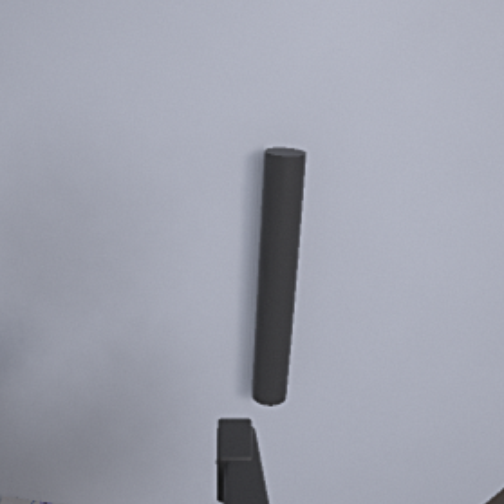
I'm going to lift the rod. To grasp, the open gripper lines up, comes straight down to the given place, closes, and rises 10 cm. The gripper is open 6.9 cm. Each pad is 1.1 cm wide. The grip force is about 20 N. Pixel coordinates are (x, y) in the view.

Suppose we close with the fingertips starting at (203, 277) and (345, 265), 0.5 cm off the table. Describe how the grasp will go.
It's held firmly, and lifts cleanly.
